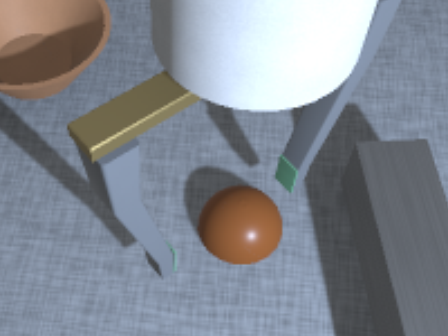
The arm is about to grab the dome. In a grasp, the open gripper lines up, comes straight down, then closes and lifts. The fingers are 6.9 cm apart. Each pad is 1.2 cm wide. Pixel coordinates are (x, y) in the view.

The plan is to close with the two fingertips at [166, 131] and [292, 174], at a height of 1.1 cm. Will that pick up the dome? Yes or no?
No
